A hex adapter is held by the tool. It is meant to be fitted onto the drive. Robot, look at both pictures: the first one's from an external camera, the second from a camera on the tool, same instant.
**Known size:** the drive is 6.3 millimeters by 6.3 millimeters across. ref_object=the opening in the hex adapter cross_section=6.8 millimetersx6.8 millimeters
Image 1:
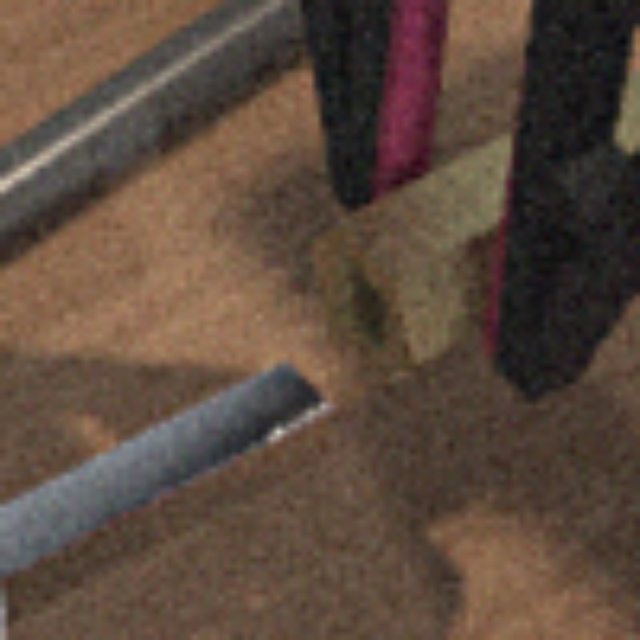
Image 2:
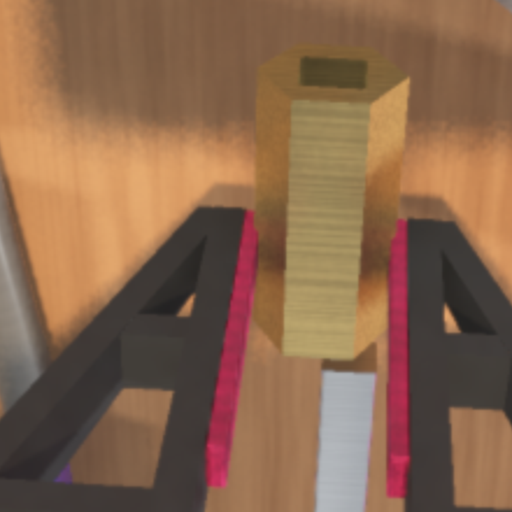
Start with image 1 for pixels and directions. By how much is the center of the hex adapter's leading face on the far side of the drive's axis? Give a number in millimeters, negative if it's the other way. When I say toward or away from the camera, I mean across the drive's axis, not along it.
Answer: -2

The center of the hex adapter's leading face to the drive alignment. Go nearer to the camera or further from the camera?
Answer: further

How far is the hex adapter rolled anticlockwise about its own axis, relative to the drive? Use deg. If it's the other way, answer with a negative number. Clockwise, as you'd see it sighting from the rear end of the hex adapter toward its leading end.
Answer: 0.3

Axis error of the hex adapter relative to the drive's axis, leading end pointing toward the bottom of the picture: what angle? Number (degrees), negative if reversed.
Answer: 0.0

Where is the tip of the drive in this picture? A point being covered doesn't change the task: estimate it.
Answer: (307, 408)

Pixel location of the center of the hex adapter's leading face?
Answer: (360, 303)

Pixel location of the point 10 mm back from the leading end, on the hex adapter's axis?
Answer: (459, 252)

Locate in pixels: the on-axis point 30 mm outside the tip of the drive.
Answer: (600, 257)

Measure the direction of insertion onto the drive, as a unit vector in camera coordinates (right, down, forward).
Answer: [-0.83, 0.46, -0.31]

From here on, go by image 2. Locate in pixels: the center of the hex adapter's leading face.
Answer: (320, 325)

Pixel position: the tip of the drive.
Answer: (349, 356)

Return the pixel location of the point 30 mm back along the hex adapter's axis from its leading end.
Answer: (333, 75)

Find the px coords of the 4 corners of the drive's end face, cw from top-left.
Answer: (323, 338), (377, 341), (376, 374), (321, 371)

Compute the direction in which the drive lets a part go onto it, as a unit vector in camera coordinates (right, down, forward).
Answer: [-0.05, 0.82, 0.57]

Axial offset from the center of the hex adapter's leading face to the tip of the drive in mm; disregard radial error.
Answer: 7 mm

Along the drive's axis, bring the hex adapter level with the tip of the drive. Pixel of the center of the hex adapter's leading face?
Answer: (317, 379)

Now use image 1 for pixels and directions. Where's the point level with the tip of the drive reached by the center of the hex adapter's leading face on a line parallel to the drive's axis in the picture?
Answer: (285, 341)

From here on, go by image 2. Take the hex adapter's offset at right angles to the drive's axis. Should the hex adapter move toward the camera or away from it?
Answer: away

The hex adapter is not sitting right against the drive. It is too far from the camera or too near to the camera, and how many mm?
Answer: Too near to the camera, by 5 mm.
